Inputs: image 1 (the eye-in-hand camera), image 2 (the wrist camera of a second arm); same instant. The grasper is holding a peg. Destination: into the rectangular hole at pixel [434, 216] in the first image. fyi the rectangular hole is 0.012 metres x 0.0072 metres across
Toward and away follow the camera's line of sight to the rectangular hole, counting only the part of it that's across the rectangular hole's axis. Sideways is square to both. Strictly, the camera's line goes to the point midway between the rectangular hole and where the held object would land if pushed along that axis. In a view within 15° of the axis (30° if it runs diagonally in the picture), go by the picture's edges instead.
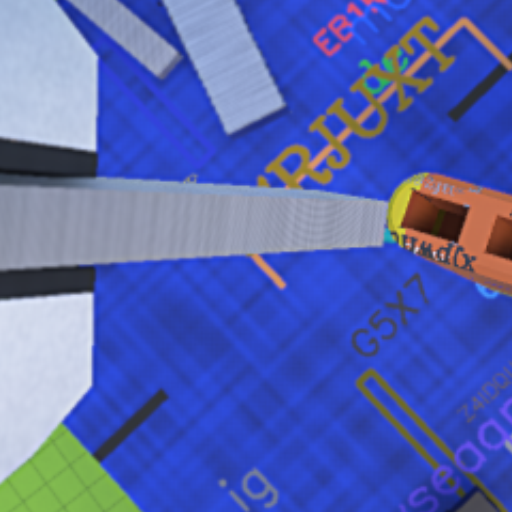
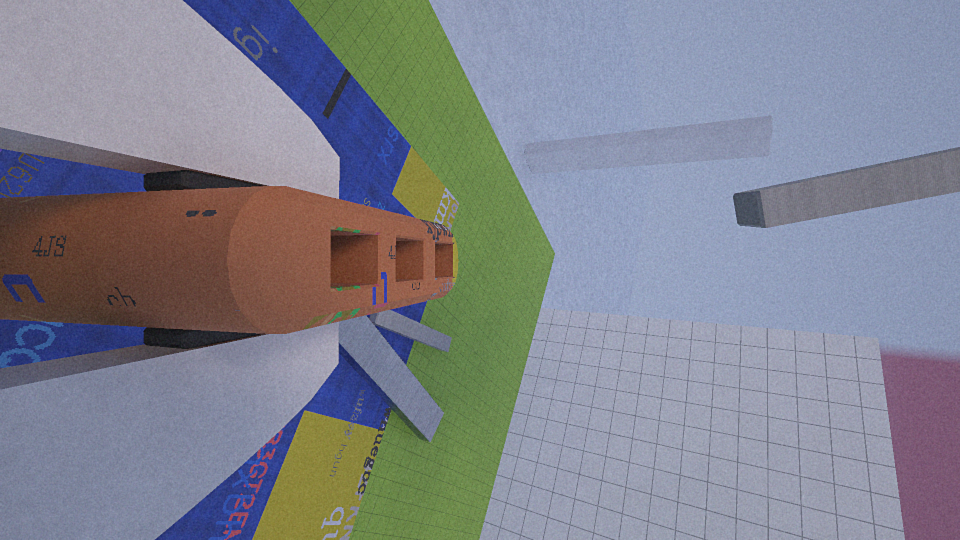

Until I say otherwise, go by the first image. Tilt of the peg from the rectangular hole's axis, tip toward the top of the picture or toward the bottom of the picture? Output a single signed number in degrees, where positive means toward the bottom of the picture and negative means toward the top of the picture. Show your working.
Tip at (351, 217)
50 mm back along its center line: (72, 216)
If it were straight, that would be at (119, 104)
The difference has a component of 121.6 px toward the bottom of the picture
At about 12.33 px/mm, that's 121.6 / 12.33 = 9.9 mm
Its tail end leans asin(9.9 / 50) = 11° that way, so its tip points toward the top of the picture
Answer: -11
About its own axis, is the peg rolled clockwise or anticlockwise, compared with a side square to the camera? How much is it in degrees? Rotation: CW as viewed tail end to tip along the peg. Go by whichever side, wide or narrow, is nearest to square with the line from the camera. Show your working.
Across its tip, its midline runs from (348, 235) to (353, 199)
Square to the camera, that would run from (351, 236) to (351, 199)
So it's rolled about 9° clockwise
Answer: 9° clockwise
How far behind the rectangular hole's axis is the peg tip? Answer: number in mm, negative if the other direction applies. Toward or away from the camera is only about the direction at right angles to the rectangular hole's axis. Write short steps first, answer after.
The first image: tip at (351, 217), rectangular hole at (434, 216)
The second image: tip at (745, 210), rectangular hole at (445, 260)
Let g be the gap along the axis, d the offset away from the first image's camera, and s the offset downward in the first image
s ≈ 6.6 mm
In the first image it looks 9.1 mm out along the axis: 0.34 g + 0.94 d - 0.05 s = 9.1
In the second image it looks 48.7 mm out along the axis: 0.94 g + 0.32 d + 0.07 s = 48.7
Solving: g = 54.6 mm, d = -9.7 mm
Answer: -9.7
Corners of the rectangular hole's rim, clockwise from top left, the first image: (411, 189), (469, 206), (456, 243), (399, 225)
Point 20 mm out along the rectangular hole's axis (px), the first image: (400, 194)
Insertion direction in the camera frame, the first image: [0.31, 0.13, 0.94]
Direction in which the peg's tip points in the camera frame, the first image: [0.39, -0.04, 0.92]
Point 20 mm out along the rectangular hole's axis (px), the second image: (540, 260)
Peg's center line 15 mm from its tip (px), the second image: (850, 189)
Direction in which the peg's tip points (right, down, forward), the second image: [-0.96, 0.19, 0.21]
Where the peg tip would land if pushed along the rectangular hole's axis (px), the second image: (431, 216)
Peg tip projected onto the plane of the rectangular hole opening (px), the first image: (459, 270)
